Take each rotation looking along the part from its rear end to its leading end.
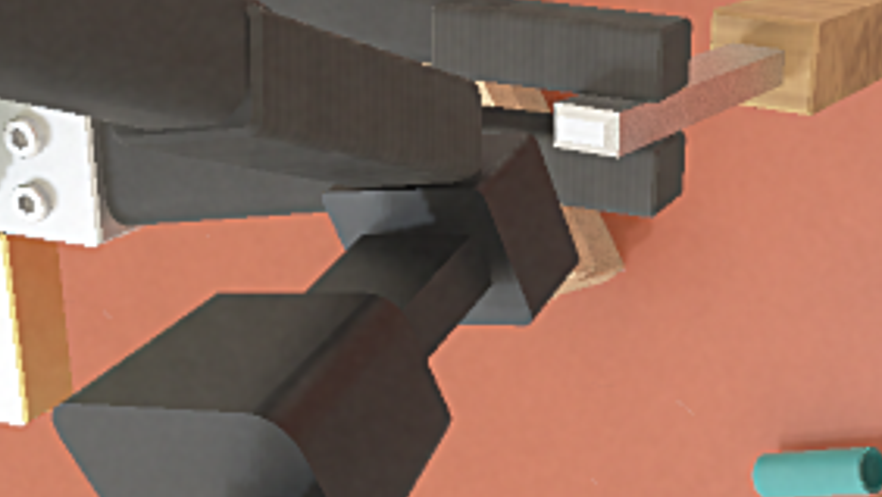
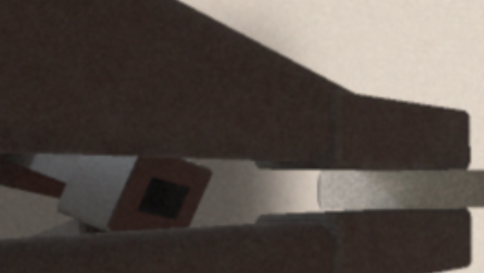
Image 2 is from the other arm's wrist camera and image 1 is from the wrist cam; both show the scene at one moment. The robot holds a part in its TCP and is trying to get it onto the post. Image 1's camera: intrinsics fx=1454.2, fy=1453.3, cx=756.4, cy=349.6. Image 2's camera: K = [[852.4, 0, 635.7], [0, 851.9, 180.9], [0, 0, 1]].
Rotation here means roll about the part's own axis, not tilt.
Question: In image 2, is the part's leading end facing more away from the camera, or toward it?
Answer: toward
